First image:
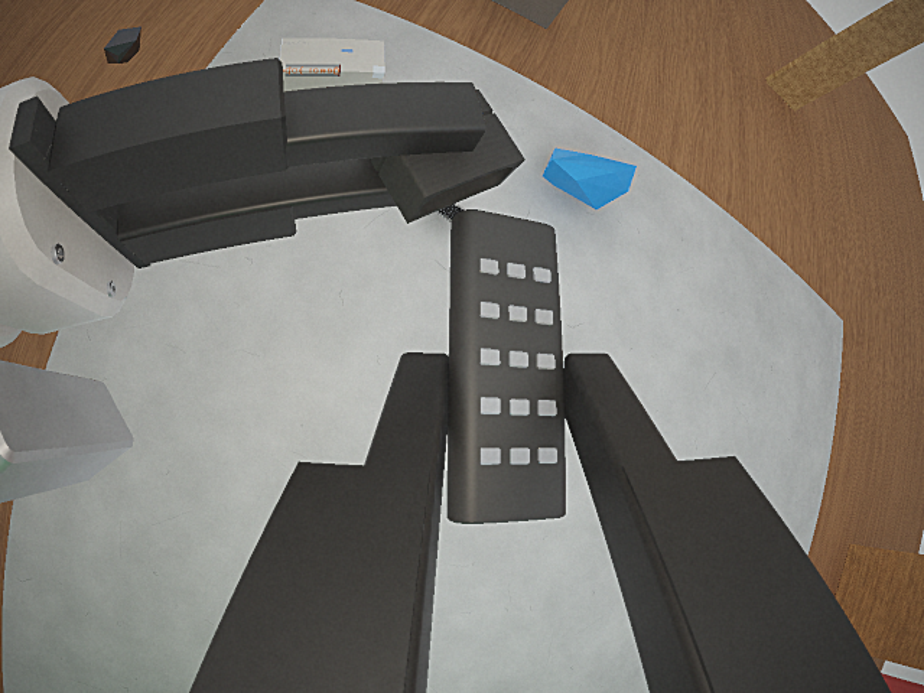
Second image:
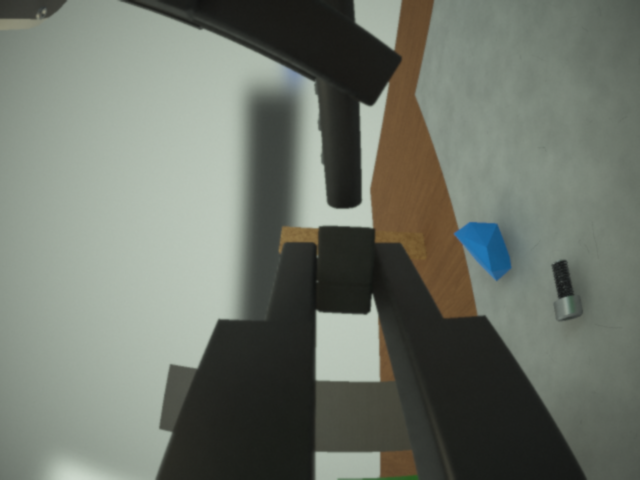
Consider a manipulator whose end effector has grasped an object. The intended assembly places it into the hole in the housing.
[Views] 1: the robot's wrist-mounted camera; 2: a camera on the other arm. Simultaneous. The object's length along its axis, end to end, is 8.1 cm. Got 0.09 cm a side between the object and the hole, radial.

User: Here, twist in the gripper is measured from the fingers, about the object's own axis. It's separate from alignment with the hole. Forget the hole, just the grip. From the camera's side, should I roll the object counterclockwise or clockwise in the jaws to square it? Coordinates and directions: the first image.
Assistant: counterclockwise
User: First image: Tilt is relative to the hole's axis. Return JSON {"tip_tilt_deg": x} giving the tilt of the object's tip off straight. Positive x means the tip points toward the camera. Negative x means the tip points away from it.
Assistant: {"tip_tilt_deg": -24.8}
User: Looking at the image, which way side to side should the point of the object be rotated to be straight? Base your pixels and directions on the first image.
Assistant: Left
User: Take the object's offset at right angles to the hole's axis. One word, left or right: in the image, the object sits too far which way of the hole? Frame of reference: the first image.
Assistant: right
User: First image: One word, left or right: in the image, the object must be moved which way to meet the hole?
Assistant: left
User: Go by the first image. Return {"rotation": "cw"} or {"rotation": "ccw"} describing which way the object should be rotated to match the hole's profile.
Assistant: {"rotation": "cw"}
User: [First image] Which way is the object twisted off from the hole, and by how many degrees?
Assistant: Counterclockwise, 2.1°
